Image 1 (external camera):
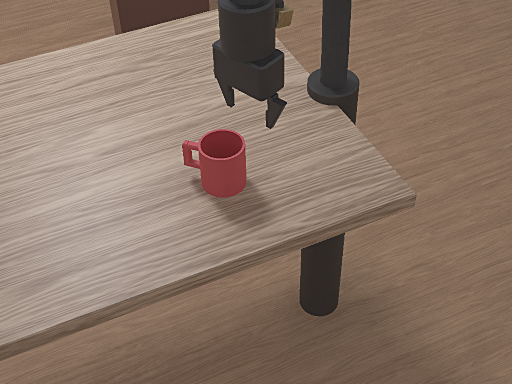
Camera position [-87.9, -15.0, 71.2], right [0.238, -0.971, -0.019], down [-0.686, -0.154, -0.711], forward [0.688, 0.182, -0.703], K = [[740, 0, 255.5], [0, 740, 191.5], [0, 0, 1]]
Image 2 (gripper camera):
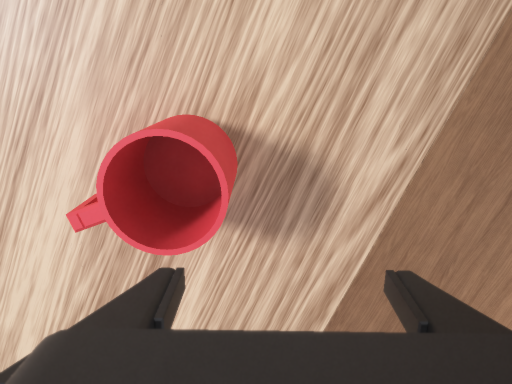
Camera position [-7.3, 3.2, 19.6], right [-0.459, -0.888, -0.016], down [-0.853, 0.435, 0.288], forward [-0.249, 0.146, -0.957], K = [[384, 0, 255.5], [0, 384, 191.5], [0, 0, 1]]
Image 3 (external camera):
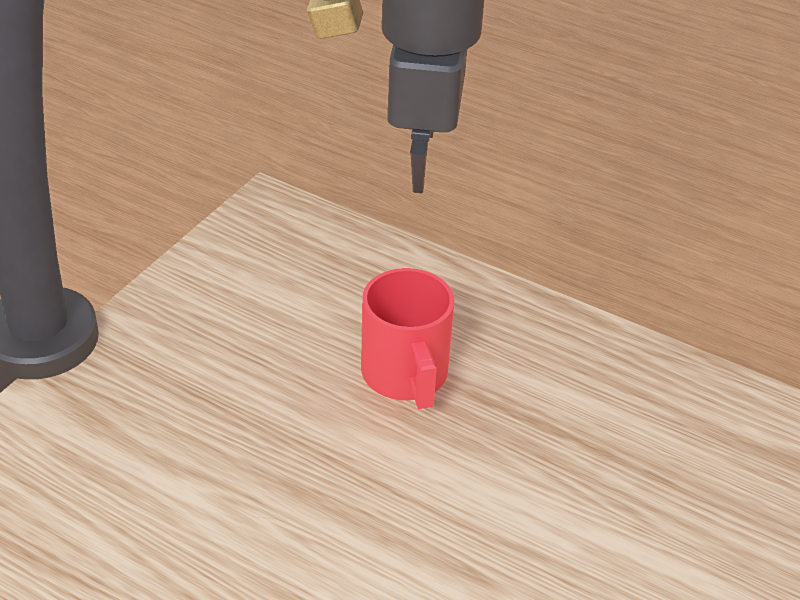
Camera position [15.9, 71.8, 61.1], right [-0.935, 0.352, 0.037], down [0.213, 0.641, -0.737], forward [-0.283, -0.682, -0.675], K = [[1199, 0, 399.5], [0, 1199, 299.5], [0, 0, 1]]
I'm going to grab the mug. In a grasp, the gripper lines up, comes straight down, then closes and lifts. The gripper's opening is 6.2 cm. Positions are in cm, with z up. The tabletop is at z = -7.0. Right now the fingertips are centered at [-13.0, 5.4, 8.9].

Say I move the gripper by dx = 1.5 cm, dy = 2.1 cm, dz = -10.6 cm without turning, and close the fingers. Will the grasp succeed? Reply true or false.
true

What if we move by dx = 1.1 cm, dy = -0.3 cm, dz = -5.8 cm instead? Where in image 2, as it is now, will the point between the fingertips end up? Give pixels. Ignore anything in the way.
[272, 191]

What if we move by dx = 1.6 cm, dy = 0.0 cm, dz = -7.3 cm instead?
[261, 175]
